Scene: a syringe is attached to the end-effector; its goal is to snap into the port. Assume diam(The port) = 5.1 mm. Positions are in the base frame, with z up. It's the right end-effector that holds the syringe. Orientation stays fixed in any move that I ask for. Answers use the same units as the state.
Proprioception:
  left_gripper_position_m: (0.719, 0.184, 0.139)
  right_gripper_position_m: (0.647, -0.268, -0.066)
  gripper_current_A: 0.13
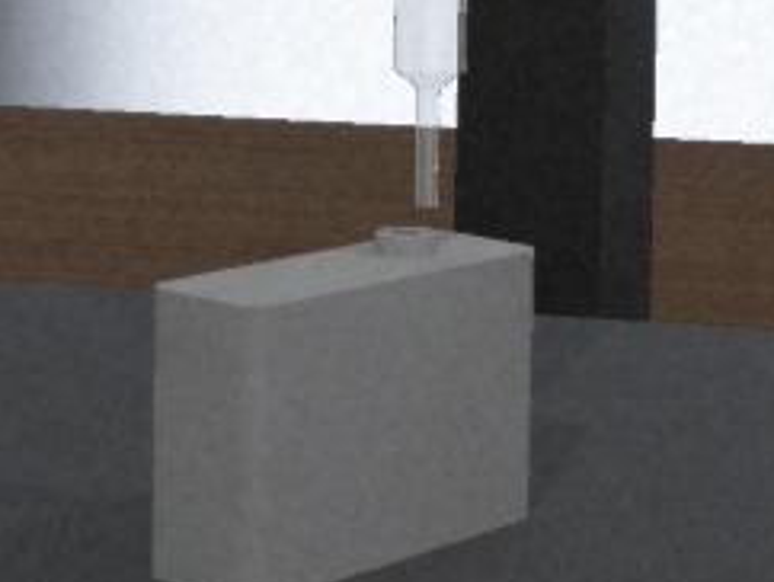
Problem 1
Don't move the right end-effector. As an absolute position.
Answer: (0.647, -0.268, -0.066)
